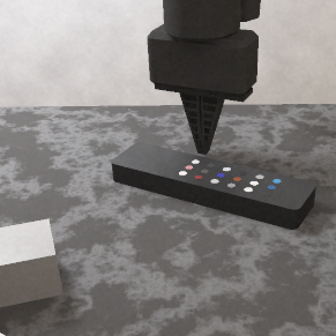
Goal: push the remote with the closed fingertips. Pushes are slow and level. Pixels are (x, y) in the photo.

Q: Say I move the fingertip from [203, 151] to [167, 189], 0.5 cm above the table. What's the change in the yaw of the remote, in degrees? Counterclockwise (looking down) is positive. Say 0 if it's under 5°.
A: 28
